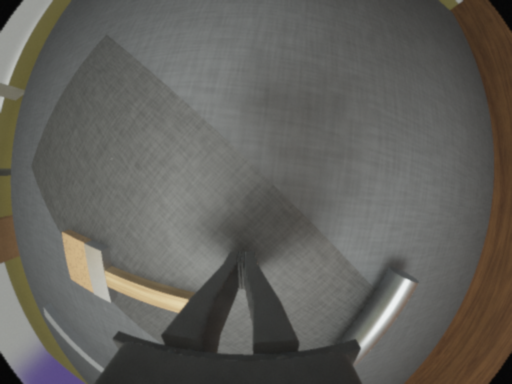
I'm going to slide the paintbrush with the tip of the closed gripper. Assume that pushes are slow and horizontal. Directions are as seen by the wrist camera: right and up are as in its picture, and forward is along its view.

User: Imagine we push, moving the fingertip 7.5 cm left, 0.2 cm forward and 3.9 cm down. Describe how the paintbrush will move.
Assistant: It slides, and turns clockwise by about 15° (seen from above).
